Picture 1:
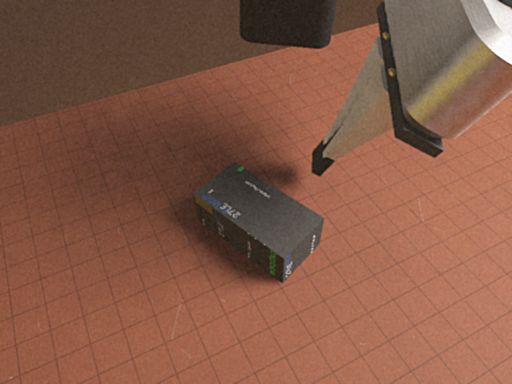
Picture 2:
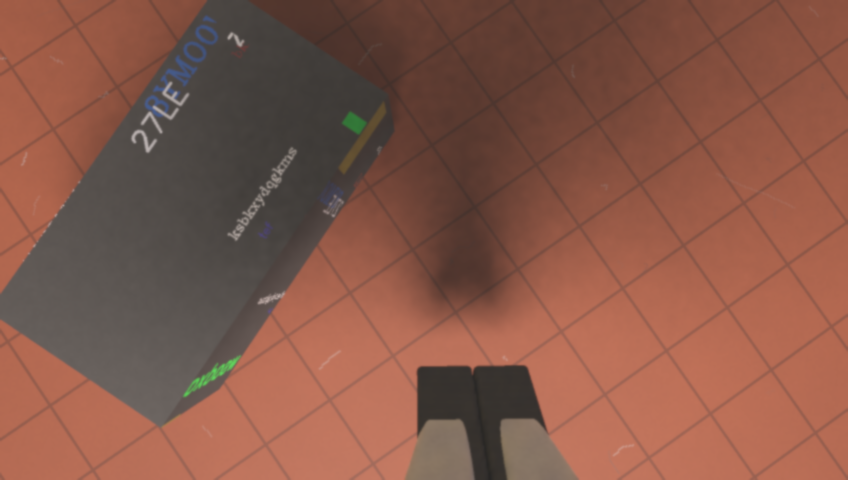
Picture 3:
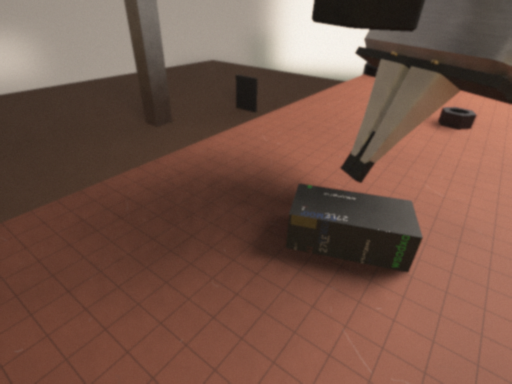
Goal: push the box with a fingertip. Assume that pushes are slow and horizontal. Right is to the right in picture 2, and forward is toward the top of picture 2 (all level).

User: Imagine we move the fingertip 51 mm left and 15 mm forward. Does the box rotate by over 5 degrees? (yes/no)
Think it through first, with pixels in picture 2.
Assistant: The push goes from (471, 379) to (193, 297).
In picture 2, it goes mostly left.
The center of mass is at (219, 208). Projected to the push's height, it's at (215, 207).
The push's line passes below the center of mass.
Pushing left, below the center of mass, turns it clockwise.
Answer: yes
